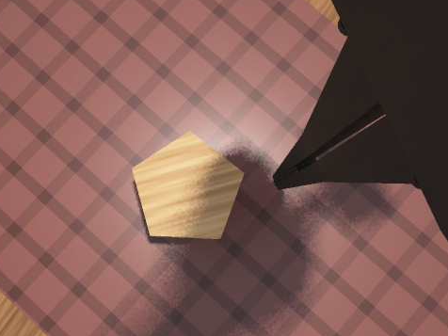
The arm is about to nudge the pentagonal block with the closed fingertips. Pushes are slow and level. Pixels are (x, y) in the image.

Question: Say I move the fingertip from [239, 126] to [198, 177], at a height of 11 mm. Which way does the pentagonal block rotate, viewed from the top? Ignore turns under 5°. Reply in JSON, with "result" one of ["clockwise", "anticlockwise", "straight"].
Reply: {"result": "straight"}
